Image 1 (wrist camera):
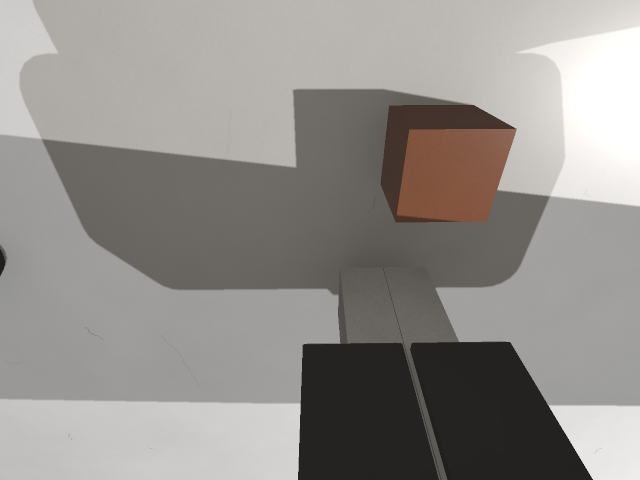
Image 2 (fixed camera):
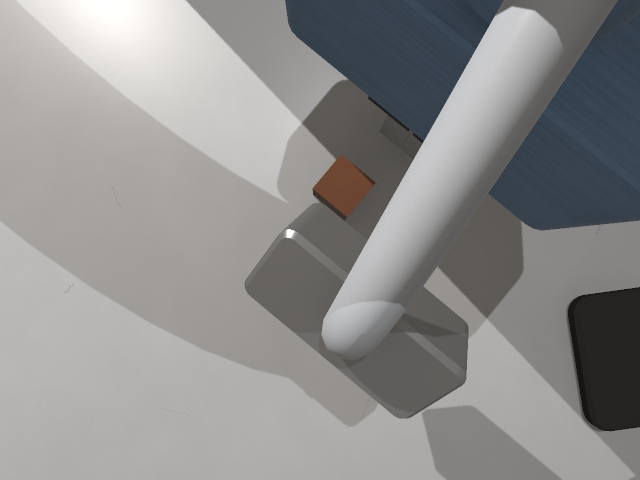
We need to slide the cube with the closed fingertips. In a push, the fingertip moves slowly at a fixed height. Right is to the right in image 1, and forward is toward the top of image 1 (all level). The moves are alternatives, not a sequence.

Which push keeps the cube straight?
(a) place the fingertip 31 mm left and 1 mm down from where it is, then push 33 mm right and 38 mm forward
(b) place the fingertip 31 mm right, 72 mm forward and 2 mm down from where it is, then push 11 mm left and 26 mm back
(a)

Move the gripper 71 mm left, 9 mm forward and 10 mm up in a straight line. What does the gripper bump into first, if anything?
Nothing

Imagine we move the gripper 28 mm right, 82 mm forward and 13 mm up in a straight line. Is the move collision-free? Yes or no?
No

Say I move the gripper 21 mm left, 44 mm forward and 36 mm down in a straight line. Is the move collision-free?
No.

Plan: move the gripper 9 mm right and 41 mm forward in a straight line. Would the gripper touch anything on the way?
Yes
